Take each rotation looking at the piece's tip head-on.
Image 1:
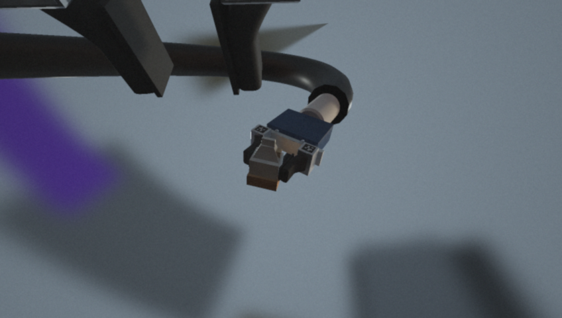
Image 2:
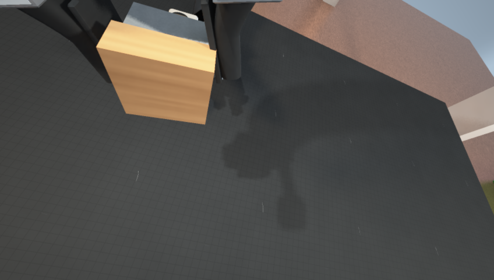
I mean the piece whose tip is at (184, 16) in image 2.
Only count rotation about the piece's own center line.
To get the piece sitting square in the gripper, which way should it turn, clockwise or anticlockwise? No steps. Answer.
Clockwise

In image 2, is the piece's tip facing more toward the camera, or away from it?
Away
